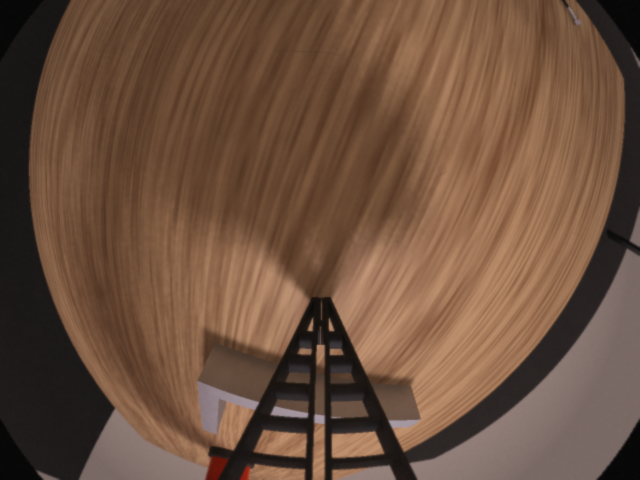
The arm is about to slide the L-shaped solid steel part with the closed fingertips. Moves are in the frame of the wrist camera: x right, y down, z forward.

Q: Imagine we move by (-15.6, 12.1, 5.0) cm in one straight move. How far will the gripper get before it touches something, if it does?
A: About 6.7 cm

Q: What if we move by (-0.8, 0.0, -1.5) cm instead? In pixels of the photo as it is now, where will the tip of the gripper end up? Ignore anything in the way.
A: (304, 313)
